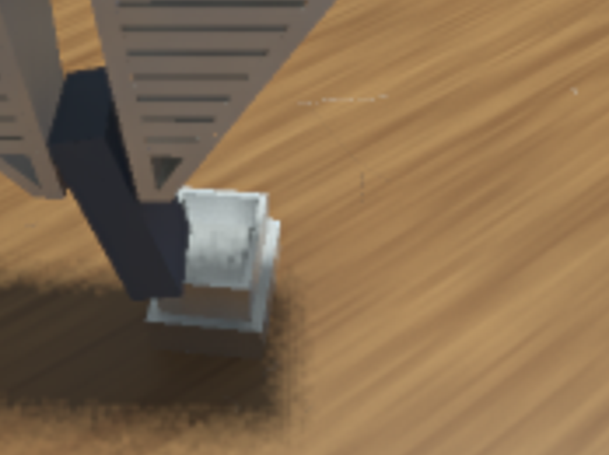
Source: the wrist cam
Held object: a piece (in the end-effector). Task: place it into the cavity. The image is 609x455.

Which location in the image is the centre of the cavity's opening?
[212, 235]
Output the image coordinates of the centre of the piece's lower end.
[162, 262]
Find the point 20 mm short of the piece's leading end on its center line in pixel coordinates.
[122, 183]
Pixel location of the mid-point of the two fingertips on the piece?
[107, 175]
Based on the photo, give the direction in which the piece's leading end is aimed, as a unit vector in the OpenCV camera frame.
[0.21, 0.68, 0.70]
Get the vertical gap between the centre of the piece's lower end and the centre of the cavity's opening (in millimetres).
3
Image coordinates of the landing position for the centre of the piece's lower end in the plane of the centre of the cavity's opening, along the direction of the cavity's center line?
[164, 274]
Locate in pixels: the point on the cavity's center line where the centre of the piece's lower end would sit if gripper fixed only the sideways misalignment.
[211, 223]
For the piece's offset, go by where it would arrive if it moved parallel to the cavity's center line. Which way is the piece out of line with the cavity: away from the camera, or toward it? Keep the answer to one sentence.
It is out of line toward the camera.
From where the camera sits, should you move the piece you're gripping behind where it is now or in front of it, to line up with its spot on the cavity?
Behind
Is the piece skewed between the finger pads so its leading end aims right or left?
right
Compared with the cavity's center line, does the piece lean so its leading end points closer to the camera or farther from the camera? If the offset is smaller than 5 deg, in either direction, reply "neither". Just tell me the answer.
neither
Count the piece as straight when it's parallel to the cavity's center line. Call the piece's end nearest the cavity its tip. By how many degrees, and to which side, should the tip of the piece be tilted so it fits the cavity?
12° to the left
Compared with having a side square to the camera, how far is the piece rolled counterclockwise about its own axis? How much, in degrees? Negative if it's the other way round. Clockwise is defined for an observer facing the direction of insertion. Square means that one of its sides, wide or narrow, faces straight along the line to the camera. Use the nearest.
-27
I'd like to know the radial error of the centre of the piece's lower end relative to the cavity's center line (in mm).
12
